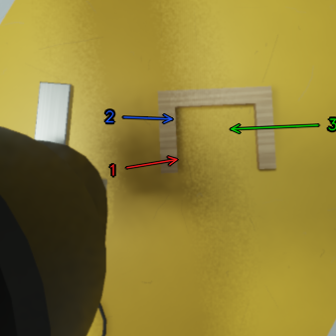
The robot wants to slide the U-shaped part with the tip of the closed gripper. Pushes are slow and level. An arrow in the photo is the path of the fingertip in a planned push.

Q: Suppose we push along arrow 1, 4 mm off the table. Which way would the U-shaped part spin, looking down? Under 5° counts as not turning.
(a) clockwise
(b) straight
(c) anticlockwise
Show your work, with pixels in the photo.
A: The push goes from (126, 167) to (176, 159).
In the photo, it goes mostly right.
The center of mass is at (215, 119).
The push's line passes below the center of mass.
Pushing right, below the center of mass, turns it counterclockwise.
Answer: c
